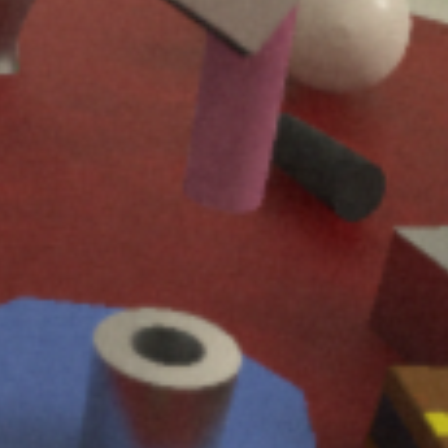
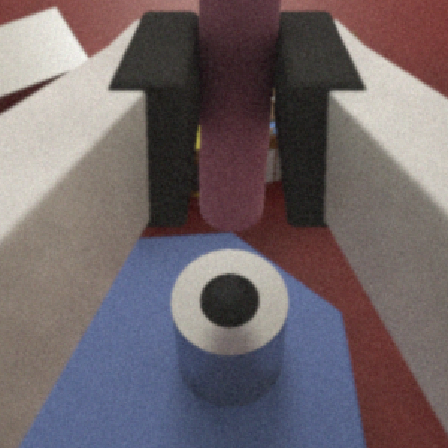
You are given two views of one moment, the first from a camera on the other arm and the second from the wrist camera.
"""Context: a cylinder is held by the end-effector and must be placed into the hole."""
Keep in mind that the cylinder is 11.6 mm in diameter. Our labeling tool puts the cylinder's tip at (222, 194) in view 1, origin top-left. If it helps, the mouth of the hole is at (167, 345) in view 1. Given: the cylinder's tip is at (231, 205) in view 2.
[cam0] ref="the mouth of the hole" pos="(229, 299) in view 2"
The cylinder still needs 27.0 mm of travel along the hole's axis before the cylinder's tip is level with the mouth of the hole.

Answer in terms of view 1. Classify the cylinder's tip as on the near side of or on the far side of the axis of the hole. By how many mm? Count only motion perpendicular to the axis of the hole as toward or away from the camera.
near side, 0.2 mm

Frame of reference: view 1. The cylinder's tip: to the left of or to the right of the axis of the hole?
right

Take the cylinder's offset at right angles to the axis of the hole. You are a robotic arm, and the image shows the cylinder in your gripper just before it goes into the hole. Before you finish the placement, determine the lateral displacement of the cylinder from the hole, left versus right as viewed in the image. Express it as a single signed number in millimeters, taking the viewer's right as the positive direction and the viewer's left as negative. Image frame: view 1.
+4.0 mm
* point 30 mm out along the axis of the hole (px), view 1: (198, 169)
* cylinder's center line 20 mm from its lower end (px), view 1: (244, 64)
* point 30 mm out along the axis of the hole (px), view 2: (228, 213)
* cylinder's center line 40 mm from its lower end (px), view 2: (238, 45)
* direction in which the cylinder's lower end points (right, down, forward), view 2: [-0.03, 0.70, 0.72]
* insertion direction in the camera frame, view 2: [0.00, 0.70, 0.72]
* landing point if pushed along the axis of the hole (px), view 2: (232, 282)
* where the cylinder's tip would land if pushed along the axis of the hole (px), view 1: (192, 351)

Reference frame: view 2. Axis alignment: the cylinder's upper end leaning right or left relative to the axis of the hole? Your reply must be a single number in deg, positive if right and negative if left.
2
